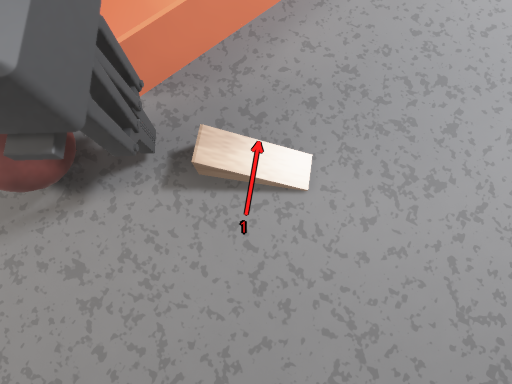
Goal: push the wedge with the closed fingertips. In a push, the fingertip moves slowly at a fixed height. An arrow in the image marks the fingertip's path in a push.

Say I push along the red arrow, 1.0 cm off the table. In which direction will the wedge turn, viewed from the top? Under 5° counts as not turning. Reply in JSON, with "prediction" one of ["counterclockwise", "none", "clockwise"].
{"prediction": "counterclockwise"}

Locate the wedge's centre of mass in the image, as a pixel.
[241, 158]
